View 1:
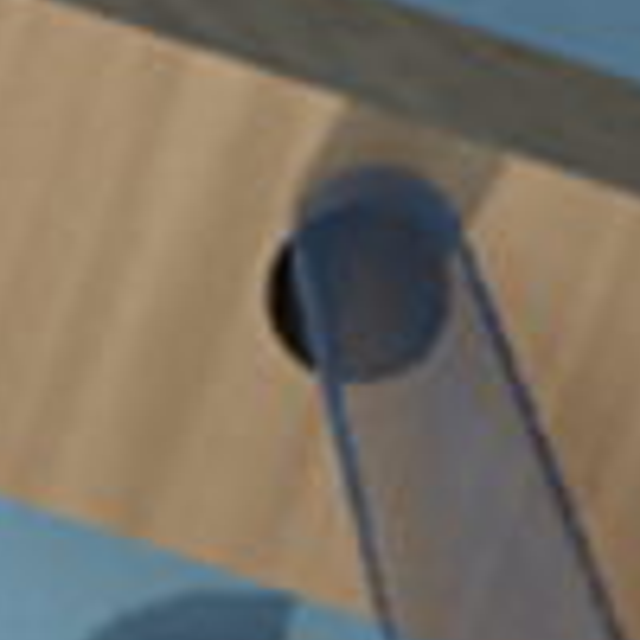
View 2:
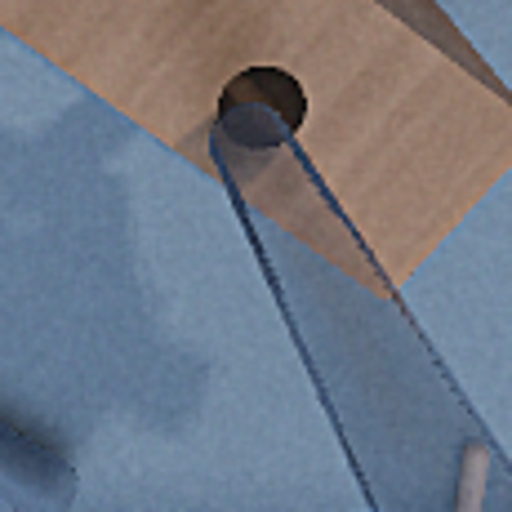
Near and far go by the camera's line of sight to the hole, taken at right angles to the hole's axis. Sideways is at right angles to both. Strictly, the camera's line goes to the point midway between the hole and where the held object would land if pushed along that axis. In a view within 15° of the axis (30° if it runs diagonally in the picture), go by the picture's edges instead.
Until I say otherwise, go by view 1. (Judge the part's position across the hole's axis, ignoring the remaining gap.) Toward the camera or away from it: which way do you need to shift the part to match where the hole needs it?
Away
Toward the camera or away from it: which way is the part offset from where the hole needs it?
Toward
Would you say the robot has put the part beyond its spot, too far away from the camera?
No
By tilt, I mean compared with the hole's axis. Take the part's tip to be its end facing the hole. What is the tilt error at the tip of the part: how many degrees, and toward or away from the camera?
7° toward the camera
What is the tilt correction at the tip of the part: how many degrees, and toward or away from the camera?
7° away from the camera
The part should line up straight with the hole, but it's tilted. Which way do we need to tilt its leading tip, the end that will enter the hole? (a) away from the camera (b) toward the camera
a
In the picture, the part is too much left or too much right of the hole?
Too much right
